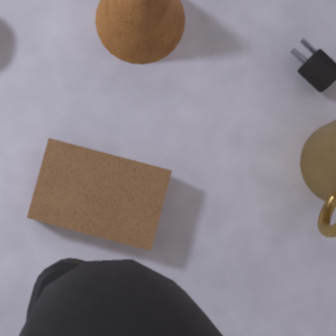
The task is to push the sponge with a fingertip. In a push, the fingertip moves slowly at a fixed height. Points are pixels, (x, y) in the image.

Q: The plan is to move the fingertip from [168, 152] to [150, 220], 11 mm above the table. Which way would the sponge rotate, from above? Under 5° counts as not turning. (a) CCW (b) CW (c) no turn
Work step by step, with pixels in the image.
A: In the image, it goes mostly down.
The center of mass is at [99, 195].
The push's line passes right of the center of mass.
Pushing down, right of the center of mass, turns it clockwise.
Answer: b
